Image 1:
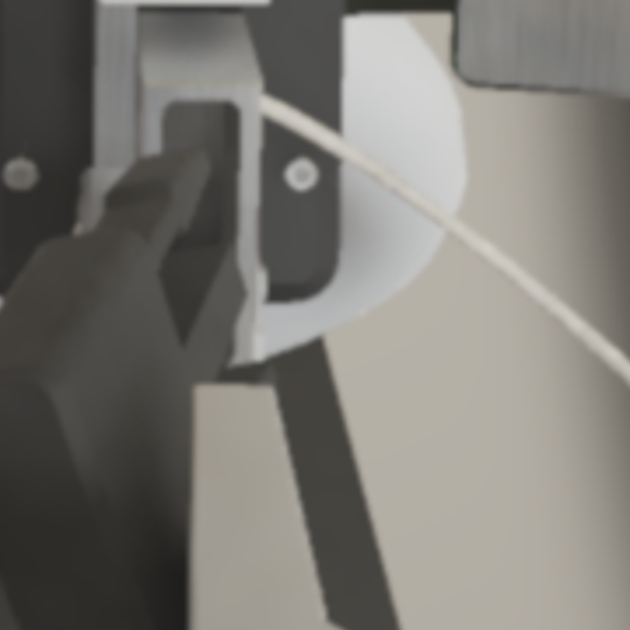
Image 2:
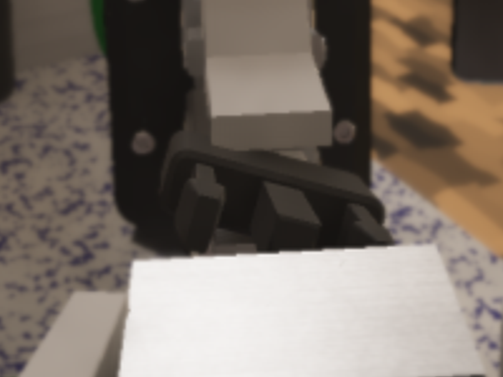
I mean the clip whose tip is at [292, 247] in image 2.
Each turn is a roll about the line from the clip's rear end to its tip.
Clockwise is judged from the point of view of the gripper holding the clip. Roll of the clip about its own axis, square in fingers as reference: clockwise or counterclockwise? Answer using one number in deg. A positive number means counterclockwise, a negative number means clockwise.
18
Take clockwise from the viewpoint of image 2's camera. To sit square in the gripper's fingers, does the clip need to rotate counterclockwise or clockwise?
counterclockwise
